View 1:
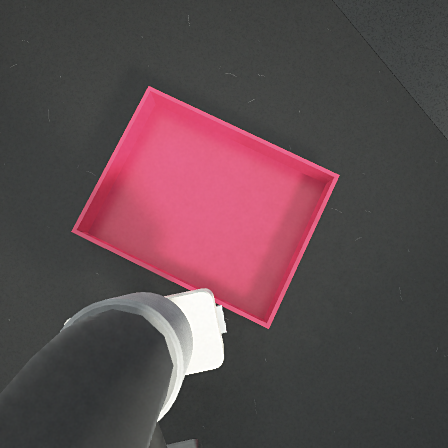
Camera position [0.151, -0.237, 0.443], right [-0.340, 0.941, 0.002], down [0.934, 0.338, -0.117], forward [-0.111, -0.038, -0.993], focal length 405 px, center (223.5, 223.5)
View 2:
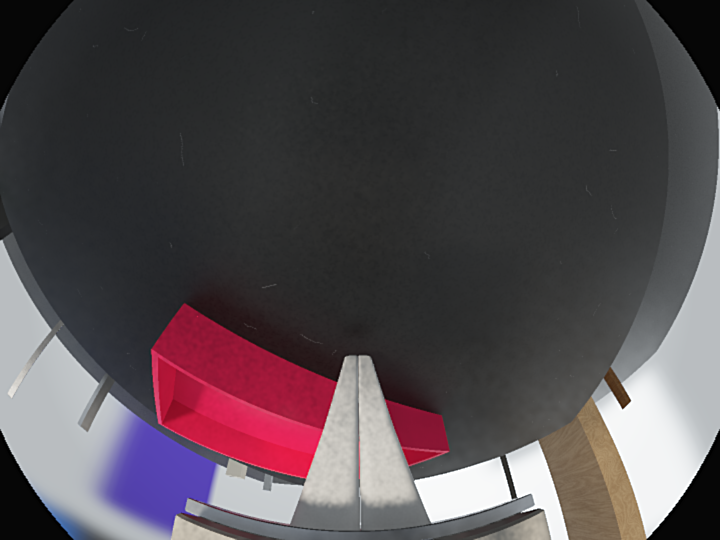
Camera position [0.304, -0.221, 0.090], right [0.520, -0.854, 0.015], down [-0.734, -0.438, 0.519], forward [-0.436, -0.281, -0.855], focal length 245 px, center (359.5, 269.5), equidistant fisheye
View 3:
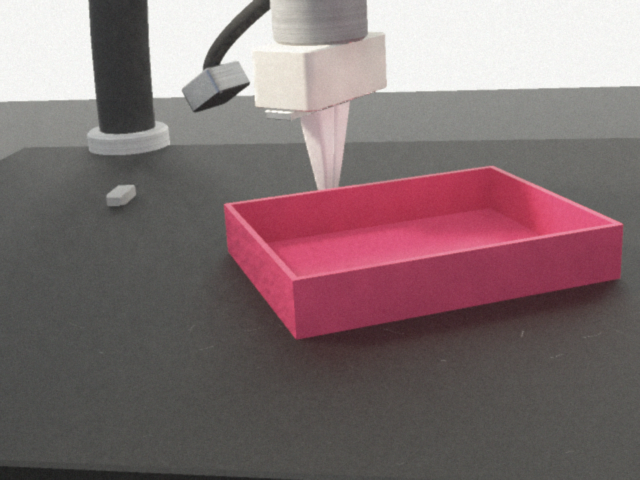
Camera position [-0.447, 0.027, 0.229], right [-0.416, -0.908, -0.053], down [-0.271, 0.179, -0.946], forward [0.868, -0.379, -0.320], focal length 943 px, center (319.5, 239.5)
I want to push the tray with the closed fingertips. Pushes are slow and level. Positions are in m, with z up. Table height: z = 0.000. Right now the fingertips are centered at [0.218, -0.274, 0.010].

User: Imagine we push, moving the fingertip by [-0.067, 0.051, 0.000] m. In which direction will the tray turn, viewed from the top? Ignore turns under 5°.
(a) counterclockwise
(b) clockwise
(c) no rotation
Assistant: a

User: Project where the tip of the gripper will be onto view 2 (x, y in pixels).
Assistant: [237, 380]

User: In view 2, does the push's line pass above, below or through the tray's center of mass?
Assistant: Above it

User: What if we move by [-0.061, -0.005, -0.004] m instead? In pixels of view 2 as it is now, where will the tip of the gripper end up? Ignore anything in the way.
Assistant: [318, 399]
